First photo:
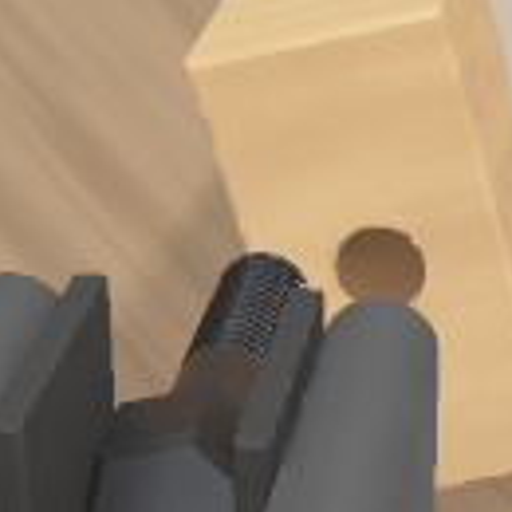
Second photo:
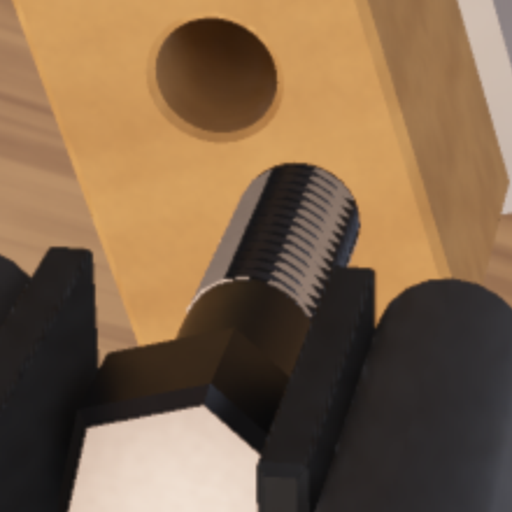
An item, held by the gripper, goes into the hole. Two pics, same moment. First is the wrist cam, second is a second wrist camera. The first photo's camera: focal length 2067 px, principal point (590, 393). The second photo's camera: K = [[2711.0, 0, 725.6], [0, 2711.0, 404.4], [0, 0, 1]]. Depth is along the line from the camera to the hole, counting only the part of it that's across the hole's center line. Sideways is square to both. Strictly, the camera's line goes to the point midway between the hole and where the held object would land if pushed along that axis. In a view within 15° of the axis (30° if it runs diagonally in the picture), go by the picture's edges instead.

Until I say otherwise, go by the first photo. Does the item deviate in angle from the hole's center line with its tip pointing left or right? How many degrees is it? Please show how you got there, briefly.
Tip at (265, 292)
30 mm back along its center line: (194, 467)
If it were straight, that would be at (194, 467)
The difference has a component of 0.0 px left
At about 13.98 px/mm, that's 0.0 / 13.98 = 0.0 mm
Its rear end leans asin(0.0 / 30) = 0° that way
Final answer: 0°
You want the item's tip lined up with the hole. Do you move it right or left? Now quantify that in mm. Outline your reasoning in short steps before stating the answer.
Tip at (265, 292), hole at (379, 271)
Gap along the axis ≈ 13.6 mm
Pushed straight in, it lands at (290, 229)
Its miss has a component of 97.9 px left
Scale that way ≈ 11.03 px/mm
Offset = 97.9 / 11.03 = 8.9 mm
Final answer: 8.9 mm right
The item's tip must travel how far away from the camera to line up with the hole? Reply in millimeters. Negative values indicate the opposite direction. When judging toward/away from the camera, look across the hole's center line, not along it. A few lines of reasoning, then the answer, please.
The first photo: tip at (265, 292), hole at (379, 271)
The second photo: tip at (301, 216), hole at (214, 78)
Let g be the gap along the axis, d the offset away from the first photo's camera, and s the offset to the right in the first photo
s ≈ -8.9 mm
In the first photo it looks 4.4 mm out along the axis: 0.43 g + 0.9 d + 0.05 s = 4.4
In the second photo it looks 5.0 mm out along the axis: 0.41 g - 0.9 d + 0.17 s = 5.0
Solving: g = 13.5 mm, d = -1.1 mm
Final answer: 1.1
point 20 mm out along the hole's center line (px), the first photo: (350, 371)
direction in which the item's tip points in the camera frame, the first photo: [0.03, -0.47, 0.88]
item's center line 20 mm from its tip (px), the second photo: (242, 355)
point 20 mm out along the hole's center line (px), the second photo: (150, 195)
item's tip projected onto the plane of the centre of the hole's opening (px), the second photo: (334, 136)
